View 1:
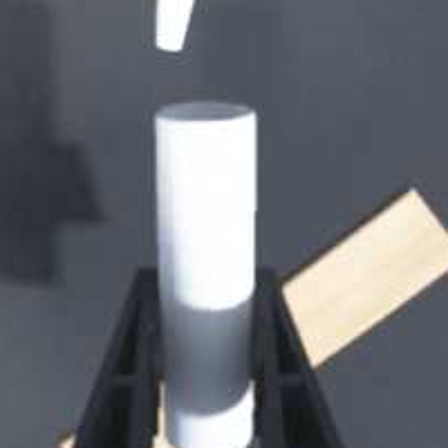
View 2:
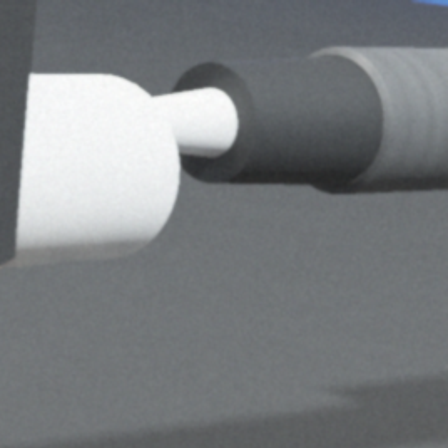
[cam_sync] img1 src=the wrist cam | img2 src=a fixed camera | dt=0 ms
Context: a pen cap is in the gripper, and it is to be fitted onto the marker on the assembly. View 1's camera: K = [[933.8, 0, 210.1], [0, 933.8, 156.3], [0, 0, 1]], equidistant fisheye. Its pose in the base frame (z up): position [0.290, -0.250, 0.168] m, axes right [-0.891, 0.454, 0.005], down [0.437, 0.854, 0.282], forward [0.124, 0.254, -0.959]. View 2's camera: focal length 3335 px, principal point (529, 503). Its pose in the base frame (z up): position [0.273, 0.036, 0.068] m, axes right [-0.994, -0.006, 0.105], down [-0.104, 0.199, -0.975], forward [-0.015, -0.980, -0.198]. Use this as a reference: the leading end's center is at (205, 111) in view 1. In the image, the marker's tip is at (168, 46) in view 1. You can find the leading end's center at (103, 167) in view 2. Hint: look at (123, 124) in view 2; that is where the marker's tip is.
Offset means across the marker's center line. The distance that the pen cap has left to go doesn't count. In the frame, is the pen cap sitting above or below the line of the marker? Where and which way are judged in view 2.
Below
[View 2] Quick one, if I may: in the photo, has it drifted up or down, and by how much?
Down, 3 mm
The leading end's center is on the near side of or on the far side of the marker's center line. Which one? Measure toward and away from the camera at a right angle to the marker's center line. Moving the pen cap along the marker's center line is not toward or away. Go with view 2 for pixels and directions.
near side
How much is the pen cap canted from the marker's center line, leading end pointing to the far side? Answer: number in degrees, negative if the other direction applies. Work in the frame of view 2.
9
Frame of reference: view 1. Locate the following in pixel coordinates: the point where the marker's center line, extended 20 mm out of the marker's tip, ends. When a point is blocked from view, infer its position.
(149, 182)
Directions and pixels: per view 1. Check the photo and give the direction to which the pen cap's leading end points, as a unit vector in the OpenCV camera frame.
[0.00, -0.97, -0.26]
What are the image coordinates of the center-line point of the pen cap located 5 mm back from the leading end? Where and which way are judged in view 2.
(66, 169)
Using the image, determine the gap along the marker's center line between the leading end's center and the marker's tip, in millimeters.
9
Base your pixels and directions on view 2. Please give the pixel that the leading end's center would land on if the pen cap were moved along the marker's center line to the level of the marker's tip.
(181, 165)
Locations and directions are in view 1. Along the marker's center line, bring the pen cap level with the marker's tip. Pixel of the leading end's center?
(214, 49)
